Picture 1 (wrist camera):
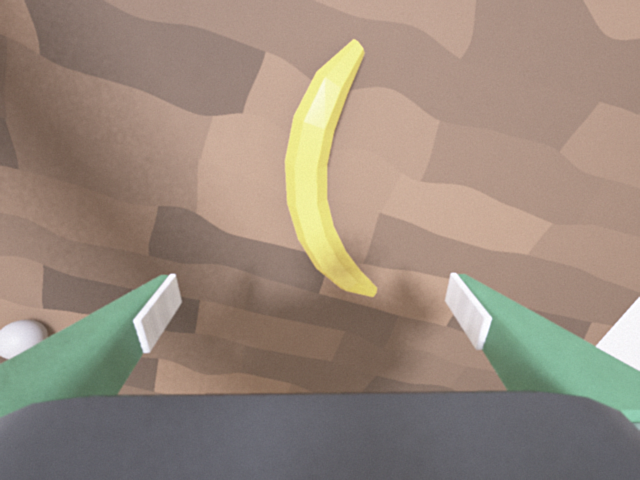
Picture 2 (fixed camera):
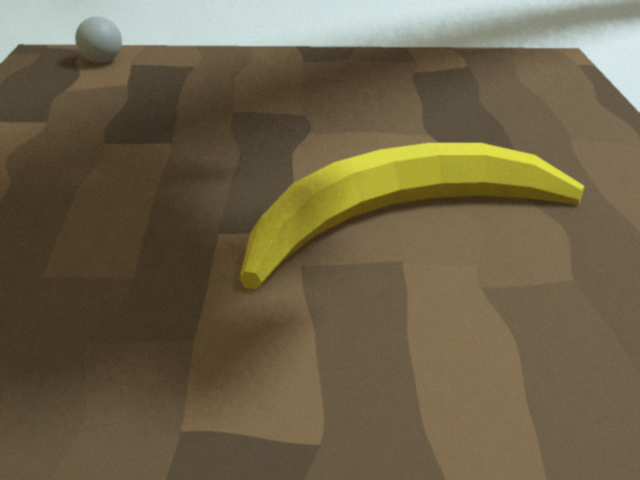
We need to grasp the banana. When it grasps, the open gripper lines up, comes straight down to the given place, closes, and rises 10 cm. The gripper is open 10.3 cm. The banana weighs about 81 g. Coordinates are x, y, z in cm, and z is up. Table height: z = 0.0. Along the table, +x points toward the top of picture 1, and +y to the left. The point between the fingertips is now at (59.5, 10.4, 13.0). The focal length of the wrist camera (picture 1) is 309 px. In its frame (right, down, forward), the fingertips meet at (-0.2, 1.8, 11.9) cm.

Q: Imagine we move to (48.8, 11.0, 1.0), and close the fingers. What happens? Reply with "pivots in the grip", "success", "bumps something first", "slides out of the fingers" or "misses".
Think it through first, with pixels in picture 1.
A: Open fingertips: (249, 312) and (366, 312)
Their height above the table: 1.0 cm
Way in: clear.
Between the pads: nothing. They close 1.1 cm to the side of it.
Answer: misses
